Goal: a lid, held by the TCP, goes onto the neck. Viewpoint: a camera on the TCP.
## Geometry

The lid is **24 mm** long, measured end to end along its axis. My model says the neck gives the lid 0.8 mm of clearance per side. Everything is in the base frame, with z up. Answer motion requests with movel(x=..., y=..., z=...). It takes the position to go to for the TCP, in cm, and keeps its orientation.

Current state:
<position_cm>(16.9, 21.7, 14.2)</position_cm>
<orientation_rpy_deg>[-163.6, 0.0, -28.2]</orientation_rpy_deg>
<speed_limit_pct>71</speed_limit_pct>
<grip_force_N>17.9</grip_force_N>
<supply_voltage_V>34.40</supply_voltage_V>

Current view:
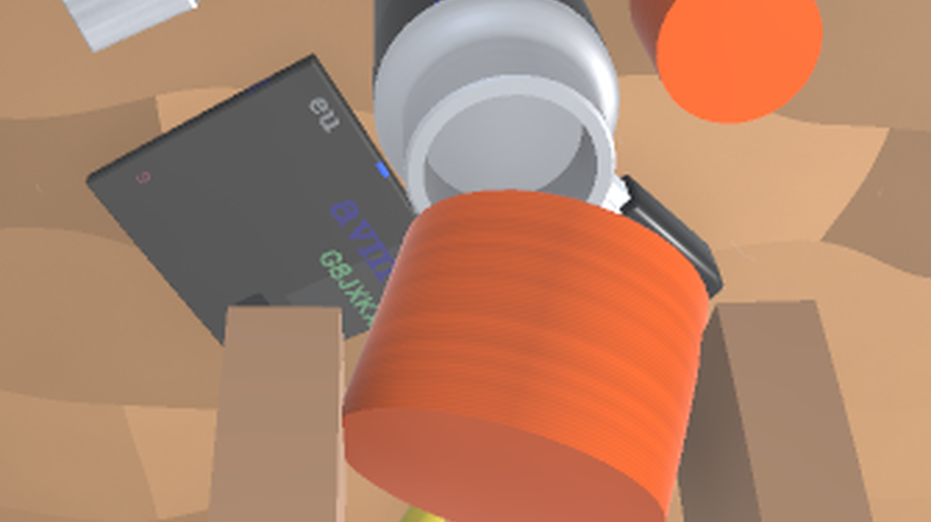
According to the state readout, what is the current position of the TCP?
(16.9, 21.7, 14.2)
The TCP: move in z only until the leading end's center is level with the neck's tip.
movel(x=16.9, y=21.7, z=11.6)
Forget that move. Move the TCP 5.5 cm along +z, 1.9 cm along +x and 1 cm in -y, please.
movel(x=18.8, y=20.7, z=19.7)
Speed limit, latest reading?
71%
